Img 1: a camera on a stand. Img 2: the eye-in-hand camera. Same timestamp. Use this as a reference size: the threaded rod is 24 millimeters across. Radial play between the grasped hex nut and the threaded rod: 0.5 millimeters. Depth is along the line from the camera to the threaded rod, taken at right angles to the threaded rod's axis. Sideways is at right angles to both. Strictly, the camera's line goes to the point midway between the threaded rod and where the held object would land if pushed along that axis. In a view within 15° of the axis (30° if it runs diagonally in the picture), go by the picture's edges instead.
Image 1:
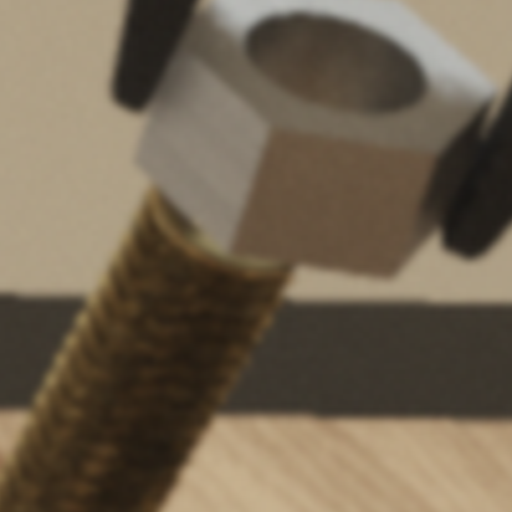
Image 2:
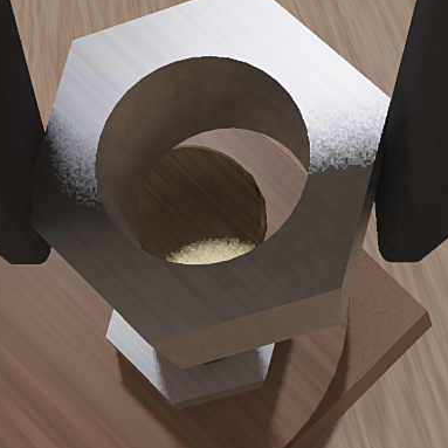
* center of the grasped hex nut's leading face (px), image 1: x=292, y=189
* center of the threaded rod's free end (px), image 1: x=230, y=214
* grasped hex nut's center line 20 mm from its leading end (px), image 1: x=335, y=64
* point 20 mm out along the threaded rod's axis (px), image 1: x=292, y=100
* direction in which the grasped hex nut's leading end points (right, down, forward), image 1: [-0.16, 0.77, 0.61]
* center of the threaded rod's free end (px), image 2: x=187, y=218
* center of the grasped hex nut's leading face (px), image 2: x=225, y=214
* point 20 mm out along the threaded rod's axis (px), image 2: x=182, y=171
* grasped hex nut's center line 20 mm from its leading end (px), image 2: x=201, y=159
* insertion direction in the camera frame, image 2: [0.01, 0.12, 0.99]
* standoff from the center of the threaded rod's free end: 8.8 mm
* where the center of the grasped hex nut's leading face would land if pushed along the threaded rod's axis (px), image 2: x=224, y=232
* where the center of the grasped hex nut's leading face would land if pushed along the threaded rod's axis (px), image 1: x=265, y=238
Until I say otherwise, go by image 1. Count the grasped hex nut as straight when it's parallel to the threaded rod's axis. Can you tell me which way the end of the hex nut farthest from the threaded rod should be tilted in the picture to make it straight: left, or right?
Right
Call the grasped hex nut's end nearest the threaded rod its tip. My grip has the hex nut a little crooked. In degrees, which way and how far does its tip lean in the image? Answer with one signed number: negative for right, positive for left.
-9°
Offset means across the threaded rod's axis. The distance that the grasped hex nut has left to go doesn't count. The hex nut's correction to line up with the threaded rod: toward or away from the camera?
Away
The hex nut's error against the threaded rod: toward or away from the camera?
Toward
